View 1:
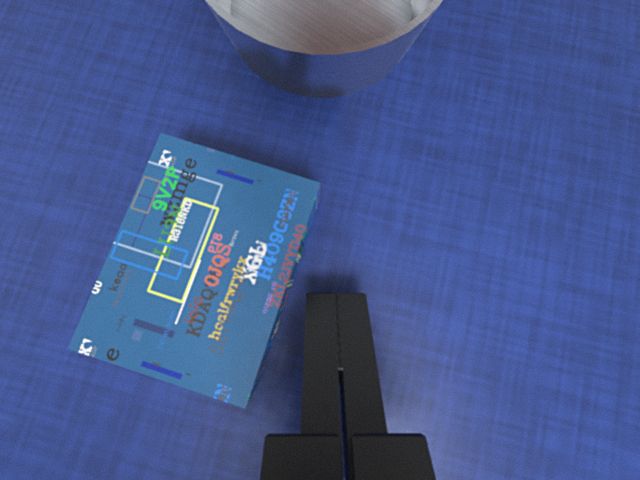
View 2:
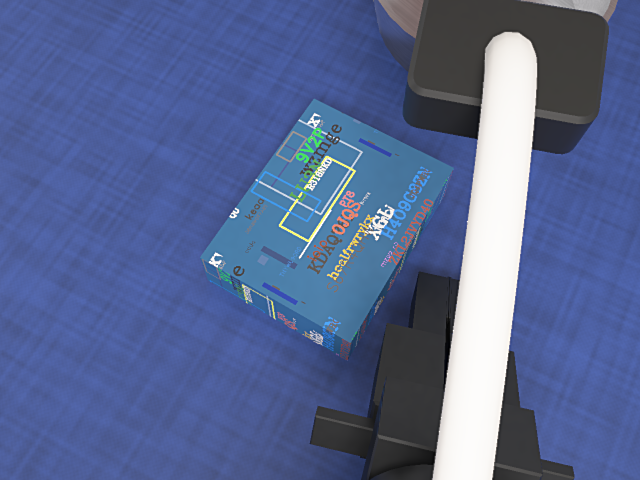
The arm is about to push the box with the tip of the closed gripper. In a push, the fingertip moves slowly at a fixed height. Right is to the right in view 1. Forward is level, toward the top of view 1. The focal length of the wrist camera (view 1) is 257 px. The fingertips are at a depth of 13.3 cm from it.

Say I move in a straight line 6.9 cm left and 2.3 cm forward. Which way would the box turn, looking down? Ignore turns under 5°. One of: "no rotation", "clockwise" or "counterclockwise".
no rotation

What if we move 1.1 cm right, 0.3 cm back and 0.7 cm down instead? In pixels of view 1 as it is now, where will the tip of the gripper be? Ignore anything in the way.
(354, 306)
